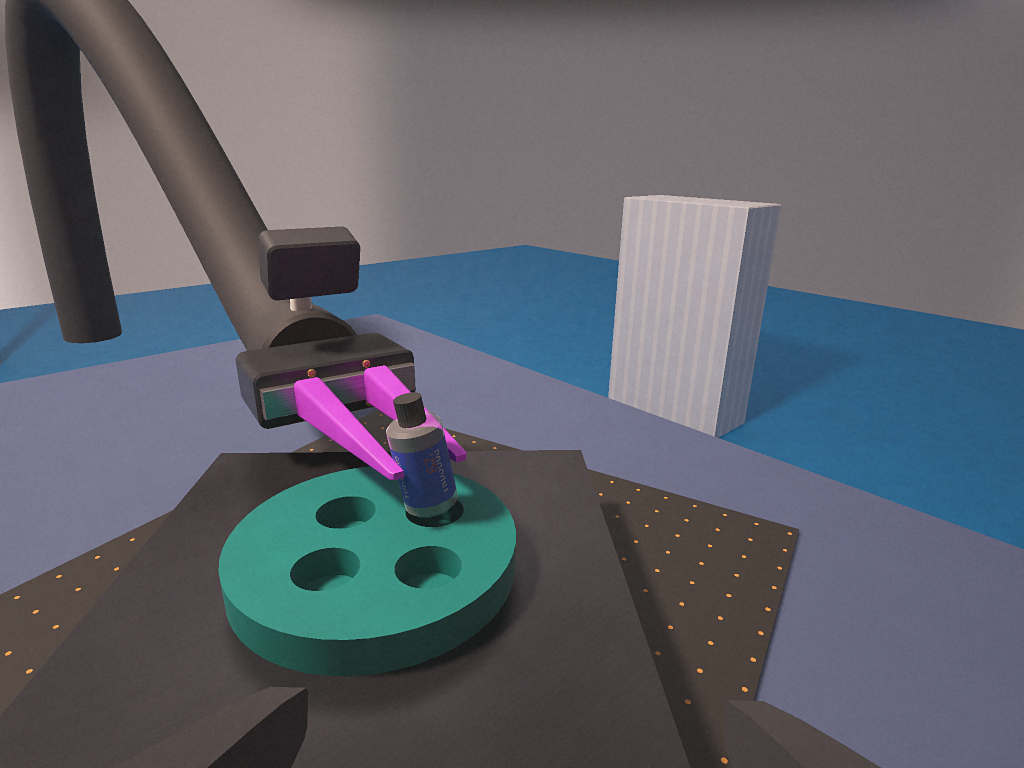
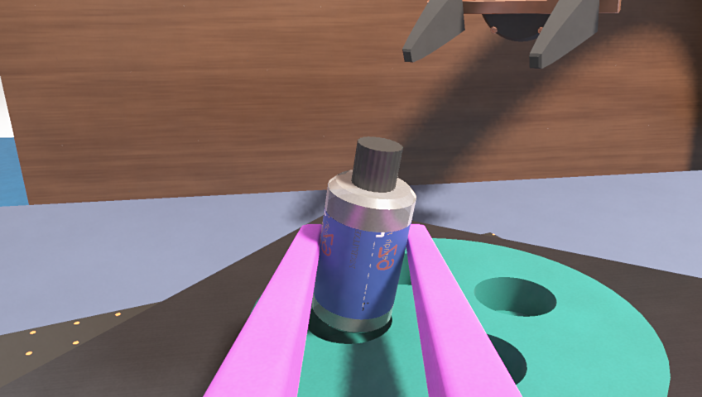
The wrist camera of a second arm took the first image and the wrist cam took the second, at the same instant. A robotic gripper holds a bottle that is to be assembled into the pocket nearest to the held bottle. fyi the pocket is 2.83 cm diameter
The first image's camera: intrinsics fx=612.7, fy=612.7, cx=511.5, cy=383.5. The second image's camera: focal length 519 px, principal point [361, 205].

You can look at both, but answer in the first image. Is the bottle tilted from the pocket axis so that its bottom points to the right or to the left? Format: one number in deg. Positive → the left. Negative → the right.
-10
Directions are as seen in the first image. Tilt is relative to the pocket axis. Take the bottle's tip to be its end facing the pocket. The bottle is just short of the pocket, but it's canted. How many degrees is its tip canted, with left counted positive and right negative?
-10°
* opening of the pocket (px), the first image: [434, 510]
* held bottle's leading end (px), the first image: [432, 504]
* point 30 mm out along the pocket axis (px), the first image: [432, 455]
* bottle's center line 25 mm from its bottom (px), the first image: [421, 459]
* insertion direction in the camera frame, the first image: [-0.02, 0.93, 0.36]
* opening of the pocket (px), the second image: [348, 318]
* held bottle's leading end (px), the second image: [350, 311]
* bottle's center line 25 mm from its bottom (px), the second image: [362, 243]
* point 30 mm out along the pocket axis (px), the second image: [348, 233]
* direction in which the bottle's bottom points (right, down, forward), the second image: [-0.15, 0.90, 0.40]
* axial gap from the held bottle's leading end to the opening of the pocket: 3.1 mm
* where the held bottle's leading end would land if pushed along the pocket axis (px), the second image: [351, 320]
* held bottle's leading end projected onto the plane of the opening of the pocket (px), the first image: [432, 510]
